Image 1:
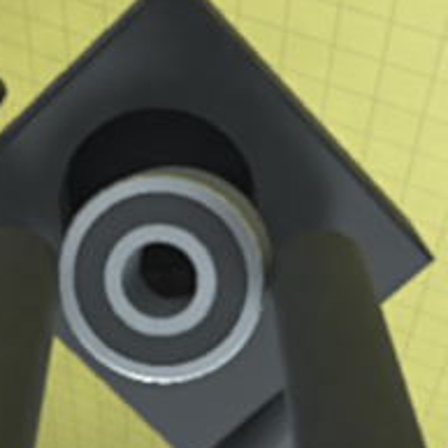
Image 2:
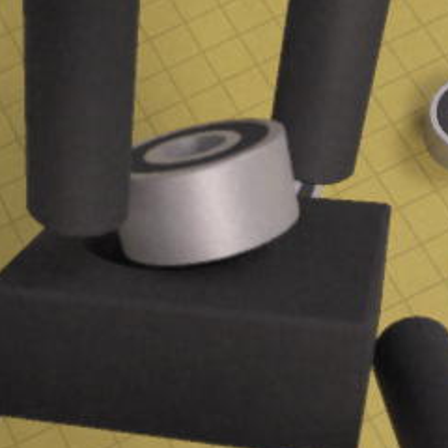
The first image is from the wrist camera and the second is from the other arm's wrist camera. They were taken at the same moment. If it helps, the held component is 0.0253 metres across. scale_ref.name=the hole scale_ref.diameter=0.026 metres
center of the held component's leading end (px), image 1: [175, 264]
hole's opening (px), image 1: [157, 206]
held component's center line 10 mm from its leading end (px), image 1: [162, 277]
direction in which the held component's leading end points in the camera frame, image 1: [0.16, -0.18, 0.97]
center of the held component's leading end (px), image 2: [210, 228]
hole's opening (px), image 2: [170, 234]
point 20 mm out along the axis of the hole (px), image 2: [168, 97]
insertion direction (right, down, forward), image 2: [0.00, 0.87, 0.50]
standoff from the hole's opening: 2.9 mm
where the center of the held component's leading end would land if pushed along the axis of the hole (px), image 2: [210, 246]
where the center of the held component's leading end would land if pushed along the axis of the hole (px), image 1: [175, 257]
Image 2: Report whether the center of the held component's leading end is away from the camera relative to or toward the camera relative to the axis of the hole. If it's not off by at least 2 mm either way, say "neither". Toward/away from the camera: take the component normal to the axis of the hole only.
toward
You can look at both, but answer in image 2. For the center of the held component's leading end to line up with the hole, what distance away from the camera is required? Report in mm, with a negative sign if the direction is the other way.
4.8
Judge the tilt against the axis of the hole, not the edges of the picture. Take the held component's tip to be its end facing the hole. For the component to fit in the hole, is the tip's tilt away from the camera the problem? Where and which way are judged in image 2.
No
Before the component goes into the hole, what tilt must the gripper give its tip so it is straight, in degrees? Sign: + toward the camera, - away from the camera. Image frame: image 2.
-3°
